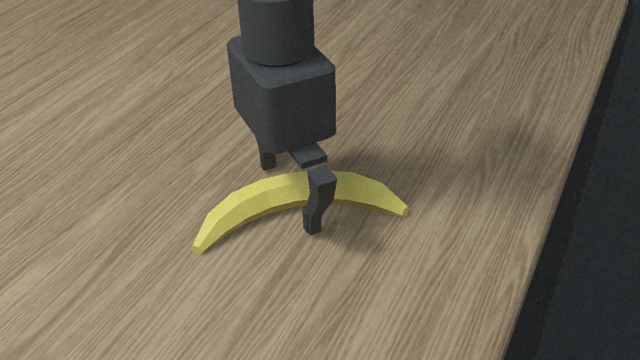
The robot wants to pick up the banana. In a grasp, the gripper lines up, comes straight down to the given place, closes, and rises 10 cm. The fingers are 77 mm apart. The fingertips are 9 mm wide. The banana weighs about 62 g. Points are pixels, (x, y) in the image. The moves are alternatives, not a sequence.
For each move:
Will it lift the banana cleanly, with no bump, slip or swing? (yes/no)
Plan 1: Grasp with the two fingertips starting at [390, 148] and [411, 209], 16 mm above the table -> no
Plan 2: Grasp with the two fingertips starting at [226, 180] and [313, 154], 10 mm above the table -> no
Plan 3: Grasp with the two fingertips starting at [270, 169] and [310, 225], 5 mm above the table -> yes
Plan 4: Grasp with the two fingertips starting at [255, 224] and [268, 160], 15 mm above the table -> no
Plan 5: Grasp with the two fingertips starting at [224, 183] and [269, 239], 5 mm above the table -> yes
